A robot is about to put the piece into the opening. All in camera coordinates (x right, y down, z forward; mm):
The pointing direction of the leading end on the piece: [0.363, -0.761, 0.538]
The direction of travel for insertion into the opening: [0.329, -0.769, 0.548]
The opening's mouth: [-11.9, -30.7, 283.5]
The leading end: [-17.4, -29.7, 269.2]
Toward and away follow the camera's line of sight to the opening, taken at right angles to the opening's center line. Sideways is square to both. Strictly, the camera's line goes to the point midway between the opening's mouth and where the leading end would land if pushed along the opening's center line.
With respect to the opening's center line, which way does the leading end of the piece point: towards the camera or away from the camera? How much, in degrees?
1° towards
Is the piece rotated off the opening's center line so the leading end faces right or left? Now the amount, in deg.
2° right
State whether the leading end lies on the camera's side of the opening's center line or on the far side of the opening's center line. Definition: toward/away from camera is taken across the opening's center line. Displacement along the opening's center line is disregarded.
Camera's side
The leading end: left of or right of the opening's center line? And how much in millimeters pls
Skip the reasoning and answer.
5.9 mm left
